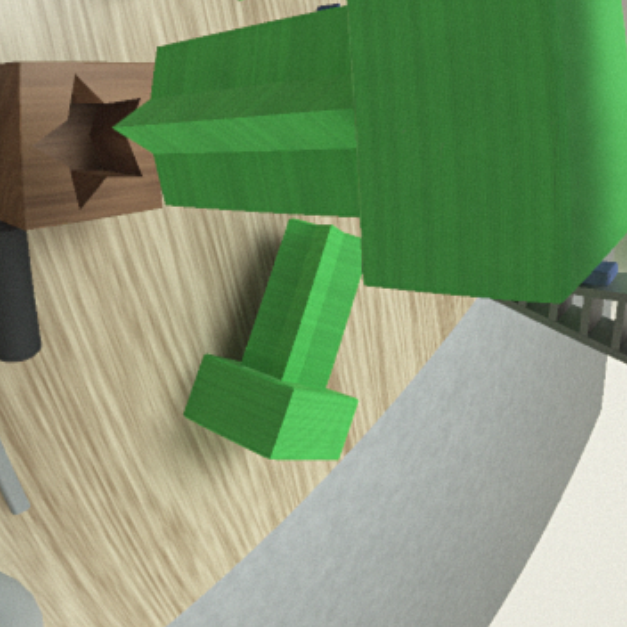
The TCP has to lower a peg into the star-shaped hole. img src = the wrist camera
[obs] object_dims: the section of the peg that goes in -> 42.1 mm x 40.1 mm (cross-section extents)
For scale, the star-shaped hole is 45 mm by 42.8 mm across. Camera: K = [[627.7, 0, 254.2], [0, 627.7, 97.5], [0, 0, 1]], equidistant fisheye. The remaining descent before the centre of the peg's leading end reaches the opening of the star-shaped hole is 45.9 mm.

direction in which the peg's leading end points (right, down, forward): [-0.72, 0.08, 0.69]
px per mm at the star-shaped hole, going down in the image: 3.0

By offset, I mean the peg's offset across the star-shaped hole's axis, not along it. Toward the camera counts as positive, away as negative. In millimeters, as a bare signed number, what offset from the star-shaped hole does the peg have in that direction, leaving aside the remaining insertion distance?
2.9

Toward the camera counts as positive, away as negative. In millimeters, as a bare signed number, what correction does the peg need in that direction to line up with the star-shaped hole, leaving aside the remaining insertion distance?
-2.9
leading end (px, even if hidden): (177, 125)
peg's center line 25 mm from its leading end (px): (242, 120)

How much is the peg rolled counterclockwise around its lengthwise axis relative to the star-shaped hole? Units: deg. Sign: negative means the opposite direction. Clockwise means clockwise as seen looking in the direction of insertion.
-1

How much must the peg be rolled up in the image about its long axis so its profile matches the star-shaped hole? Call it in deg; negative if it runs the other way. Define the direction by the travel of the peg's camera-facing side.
-1

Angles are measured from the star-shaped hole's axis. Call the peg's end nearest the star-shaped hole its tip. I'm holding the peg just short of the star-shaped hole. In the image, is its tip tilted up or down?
Down

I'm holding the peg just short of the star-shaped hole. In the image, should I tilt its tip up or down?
Up
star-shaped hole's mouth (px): (95, 141)
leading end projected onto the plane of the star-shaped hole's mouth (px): (89, 120)

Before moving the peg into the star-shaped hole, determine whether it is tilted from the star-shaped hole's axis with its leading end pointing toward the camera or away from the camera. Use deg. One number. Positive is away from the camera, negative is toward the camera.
+1
